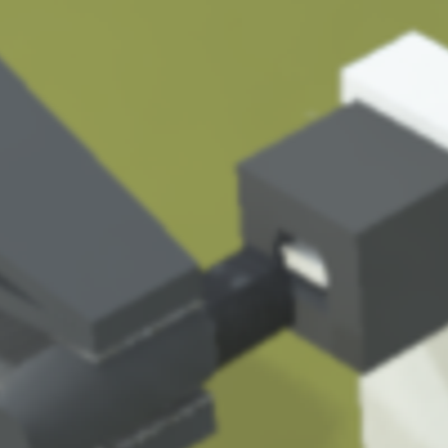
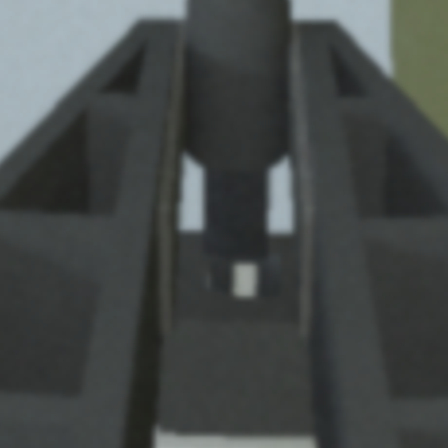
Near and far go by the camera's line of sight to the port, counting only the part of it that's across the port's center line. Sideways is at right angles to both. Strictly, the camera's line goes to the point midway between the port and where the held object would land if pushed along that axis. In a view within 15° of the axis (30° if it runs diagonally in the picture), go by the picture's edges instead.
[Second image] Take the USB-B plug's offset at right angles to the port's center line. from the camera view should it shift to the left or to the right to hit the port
to the right
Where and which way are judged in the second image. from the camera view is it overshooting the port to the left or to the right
to the left
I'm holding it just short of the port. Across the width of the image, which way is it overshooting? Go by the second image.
To the left.
